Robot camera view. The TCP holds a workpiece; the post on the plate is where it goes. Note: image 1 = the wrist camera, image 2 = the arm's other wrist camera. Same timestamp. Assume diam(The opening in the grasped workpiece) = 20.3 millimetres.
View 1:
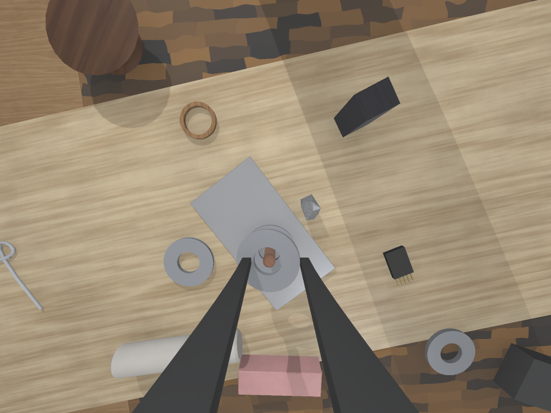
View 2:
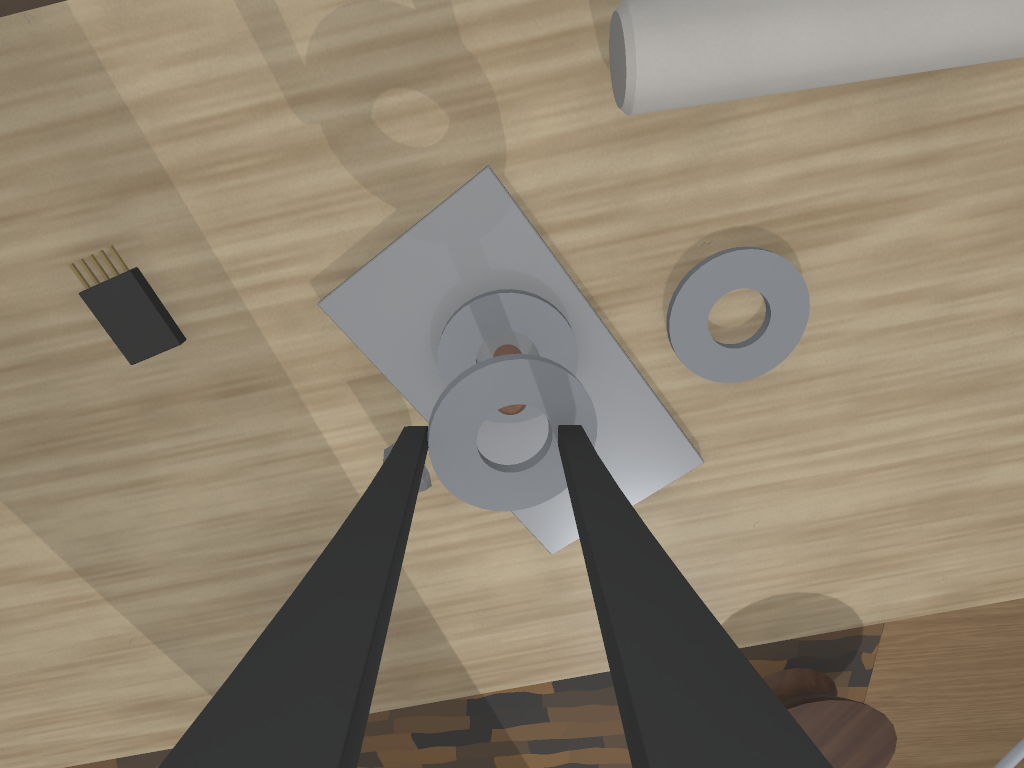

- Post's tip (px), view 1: [269, 262]
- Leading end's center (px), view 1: [268, 259]
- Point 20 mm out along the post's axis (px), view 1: [268, 272]
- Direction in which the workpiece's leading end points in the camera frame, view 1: [0.17, -0.11, 0.98]
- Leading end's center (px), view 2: [512, 432]
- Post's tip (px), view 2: [510, 402]
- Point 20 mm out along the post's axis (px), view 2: [513, 438]
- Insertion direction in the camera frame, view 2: [-0.03, -0.42, 0.91]
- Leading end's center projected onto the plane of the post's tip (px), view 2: [511, 418]
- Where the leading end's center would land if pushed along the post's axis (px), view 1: [268, 255]

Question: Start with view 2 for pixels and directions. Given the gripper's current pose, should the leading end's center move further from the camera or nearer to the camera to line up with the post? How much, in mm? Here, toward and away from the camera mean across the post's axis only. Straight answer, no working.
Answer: Nearer, 5 mm

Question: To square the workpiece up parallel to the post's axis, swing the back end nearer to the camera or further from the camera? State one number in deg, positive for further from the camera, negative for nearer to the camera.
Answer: 0

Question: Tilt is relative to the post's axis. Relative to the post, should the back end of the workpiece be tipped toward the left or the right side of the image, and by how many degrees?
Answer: Toward the left side, 10 degrees
